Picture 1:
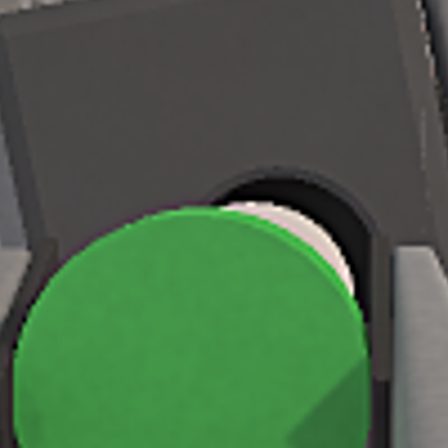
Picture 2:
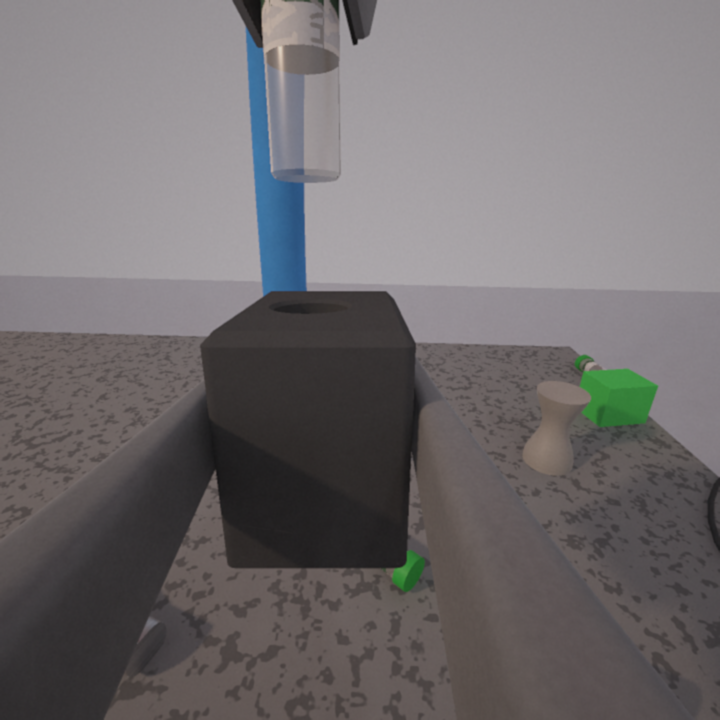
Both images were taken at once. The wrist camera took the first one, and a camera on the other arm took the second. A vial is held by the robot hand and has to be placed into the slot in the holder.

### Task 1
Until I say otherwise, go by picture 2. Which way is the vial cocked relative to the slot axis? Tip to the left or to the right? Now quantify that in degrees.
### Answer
Left, 0.1 deg

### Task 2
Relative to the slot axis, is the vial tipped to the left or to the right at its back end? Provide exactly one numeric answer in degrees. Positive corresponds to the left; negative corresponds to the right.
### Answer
-0.1

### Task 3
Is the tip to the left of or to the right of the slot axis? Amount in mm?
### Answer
Right, 0.1 mm
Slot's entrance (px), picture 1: (279, 277)
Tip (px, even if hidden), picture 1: (254, 302)
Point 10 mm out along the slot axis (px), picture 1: (271, 288)
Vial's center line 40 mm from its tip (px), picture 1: (195, 390)
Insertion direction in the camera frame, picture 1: [-0.01, -0.08, 1.00]
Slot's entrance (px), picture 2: (310, 305)
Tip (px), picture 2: (306, 179)
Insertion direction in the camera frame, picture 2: [0.00, 0.95, 0.30]
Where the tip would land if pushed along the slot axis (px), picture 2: (311, 306)
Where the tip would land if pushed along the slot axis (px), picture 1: (275, 272)

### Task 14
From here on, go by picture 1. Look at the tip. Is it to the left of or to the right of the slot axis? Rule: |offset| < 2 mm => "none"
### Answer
none

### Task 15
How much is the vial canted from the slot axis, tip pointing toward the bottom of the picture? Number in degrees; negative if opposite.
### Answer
-0.3
